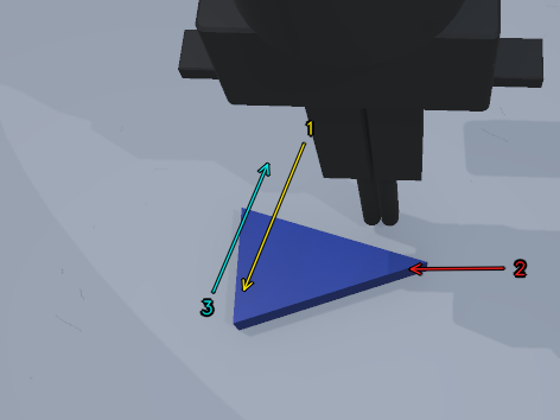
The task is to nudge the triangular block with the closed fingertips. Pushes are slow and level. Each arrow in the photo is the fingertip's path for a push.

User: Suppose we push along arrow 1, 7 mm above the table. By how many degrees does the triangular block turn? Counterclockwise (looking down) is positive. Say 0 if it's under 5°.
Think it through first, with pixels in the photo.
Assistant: The push goes from [304, 143] to [244, 289].
In the photo, it goes mostly down.
The center of mass is at [302, 267].
The push's line passes left of the center of mass.
Pushing down, left of the center of mass, turns it counterclockwise.
Answer: 52
